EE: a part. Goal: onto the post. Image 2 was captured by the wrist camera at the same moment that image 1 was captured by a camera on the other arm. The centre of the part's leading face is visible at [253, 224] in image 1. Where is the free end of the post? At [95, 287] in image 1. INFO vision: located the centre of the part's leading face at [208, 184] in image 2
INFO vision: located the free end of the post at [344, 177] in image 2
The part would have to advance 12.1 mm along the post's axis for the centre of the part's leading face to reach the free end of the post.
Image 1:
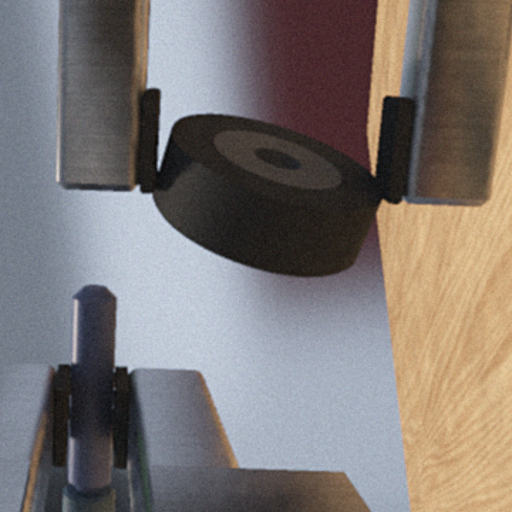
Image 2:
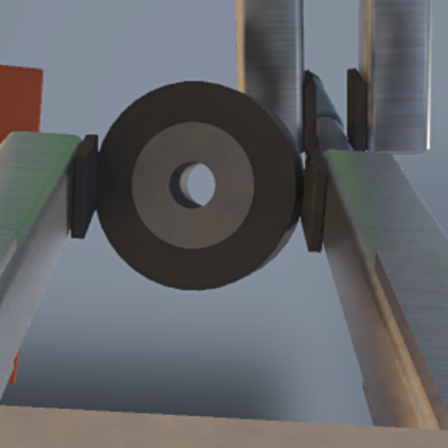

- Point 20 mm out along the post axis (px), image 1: [98, 170]
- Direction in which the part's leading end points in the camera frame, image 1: [-0.25, 0.82, 0.52]
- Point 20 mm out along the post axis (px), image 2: [358, 209]
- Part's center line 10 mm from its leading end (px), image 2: [195, 184]
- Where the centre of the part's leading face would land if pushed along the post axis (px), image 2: [209, 166]
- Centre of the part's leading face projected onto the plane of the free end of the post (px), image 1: [248, 295]

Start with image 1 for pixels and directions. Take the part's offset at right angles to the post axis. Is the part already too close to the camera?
Yes

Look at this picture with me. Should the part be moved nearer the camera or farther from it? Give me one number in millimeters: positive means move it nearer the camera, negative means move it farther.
-1.0 mm

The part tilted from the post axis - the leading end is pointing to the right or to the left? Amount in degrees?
Left, 13.8°

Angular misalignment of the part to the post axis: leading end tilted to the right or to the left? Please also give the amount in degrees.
Left, 13.8°

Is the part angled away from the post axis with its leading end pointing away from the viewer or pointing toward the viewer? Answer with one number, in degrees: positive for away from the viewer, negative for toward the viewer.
+15.3

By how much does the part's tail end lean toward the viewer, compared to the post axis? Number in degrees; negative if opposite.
+15.3

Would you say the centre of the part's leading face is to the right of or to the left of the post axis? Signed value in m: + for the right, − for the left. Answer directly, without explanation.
+0.0263

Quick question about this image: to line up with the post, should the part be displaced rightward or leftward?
It should be displaced leftward.

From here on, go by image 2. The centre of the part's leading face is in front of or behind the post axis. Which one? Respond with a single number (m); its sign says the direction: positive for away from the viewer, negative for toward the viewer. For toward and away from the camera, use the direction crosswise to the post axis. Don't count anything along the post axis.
-0.0077

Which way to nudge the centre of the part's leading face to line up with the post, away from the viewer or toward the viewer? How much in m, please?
Away, 0.0077 m
